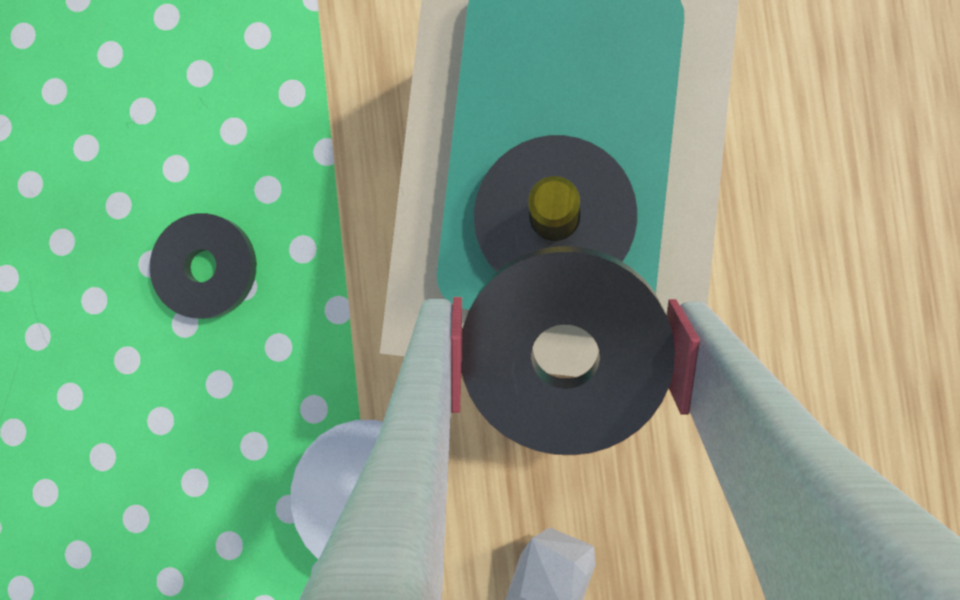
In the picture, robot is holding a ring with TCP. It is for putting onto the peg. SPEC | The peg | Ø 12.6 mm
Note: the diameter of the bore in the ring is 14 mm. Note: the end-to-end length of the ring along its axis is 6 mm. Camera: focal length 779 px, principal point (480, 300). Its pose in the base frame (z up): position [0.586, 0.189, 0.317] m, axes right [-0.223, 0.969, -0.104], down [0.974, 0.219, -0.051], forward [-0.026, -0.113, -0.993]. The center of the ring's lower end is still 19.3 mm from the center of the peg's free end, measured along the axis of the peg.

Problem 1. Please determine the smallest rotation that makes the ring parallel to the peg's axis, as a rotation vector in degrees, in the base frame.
[3, -17, 0]
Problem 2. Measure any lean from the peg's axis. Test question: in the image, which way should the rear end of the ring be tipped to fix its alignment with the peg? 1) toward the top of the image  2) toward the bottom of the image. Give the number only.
1
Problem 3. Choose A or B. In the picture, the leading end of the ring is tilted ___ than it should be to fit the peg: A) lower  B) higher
B
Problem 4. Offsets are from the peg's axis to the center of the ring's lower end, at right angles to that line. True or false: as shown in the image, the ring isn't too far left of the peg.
True
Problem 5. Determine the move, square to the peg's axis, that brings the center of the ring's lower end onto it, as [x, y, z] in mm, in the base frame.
[-34.0, -10.4, 0.0]
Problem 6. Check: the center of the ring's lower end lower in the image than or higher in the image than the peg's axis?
Lower
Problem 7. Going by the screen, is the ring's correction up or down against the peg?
The correction is up on the screen.
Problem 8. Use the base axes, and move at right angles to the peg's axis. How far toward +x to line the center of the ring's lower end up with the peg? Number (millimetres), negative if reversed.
-34.0
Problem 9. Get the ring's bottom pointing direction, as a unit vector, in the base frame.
[-0.29, -0.05, -0.95]
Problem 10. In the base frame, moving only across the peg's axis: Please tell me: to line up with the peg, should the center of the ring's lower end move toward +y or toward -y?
-y
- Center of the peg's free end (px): (553, 200)
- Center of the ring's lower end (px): (565, 347)
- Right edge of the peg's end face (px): (573, 199)
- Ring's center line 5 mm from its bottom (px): (565, 354)
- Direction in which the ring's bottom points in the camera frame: [0.12, -0.25, 0.96]
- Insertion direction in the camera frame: [0.10, 0.05, 0.99]
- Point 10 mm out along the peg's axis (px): (553, 192)
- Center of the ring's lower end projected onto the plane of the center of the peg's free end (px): (565, 346)
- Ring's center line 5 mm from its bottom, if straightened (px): (565, 347)
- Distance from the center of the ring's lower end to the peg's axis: 35.6 mm
